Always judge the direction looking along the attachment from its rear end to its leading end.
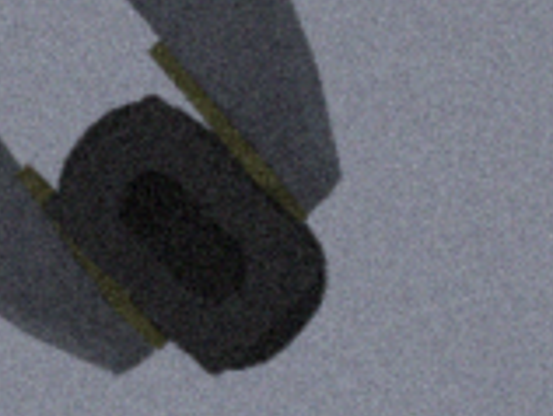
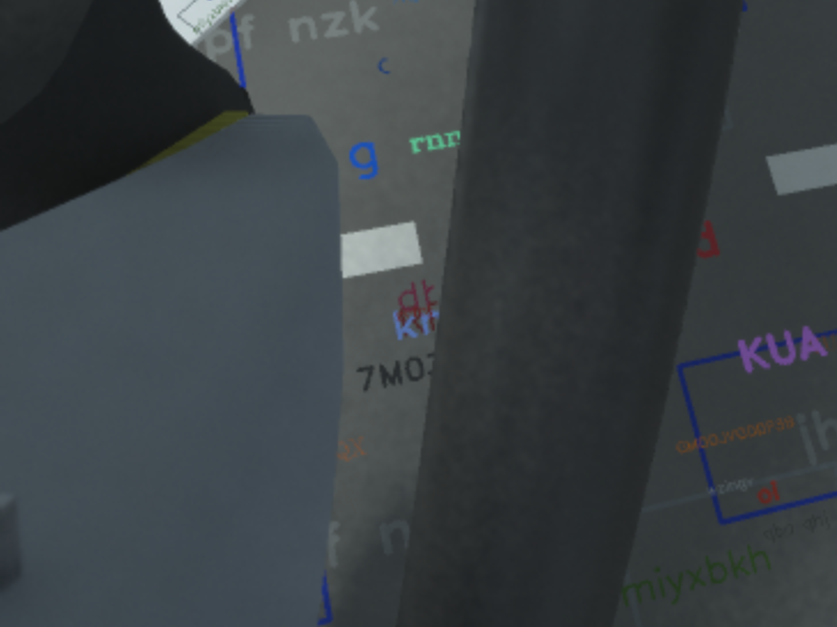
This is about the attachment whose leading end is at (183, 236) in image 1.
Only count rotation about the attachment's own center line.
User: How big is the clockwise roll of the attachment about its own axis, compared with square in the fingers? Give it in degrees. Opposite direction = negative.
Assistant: 4

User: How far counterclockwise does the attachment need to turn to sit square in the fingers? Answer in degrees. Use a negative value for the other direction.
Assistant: 4
